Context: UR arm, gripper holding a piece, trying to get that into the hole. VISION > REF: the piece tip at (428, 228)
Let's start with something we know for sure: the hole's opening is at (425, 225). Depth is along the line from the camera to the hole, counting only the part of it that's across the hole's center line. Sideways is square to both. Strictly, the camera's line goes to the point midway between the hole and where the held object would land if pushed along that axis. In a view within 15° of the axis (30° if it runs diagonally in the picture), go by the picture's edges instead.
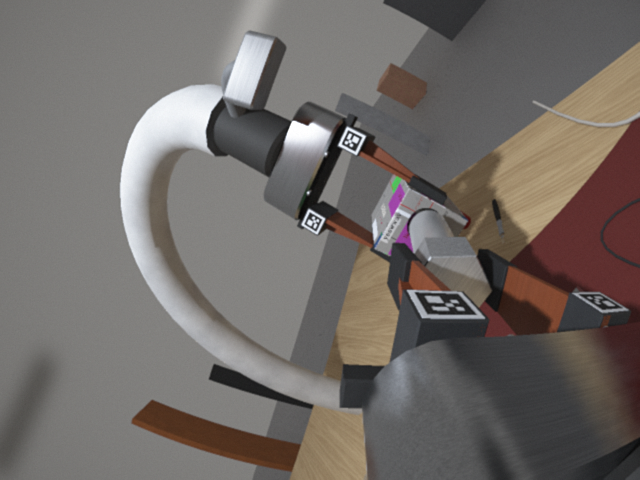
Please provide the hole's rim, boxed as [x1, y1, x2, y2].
[407, 207, 443, 242]

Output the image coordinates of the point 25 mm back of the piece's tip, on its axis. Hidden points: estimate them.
(433, 243)

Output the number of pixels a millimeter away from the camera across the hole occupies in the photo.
1.3

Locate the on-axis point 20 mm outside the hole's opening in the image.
(430, 237)

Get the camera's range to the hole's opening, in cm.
22.3 cm

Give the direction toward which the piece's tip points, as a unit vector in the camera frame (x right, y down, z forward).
[0.21, -0.38, 0.90]

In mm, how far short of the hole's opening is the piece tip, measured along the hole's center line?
10.9 mm

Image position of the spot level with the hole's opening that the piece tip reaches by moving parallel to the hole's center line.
(425, 222)

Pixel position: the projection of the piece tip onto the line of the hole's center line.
(428, 231)

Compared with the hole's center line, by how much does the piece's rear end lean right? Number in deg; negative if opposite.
-2

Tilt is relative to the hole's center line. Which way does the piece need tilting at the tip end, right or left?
Left

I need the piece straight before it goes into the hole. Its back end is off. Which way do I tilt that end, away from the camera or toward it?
Away from the camera.

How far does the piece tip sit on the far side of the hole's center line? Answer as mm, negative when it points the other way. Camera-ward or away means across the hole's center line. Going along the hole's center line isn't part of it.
-2.0

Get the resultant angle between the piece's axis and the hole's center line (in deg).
5
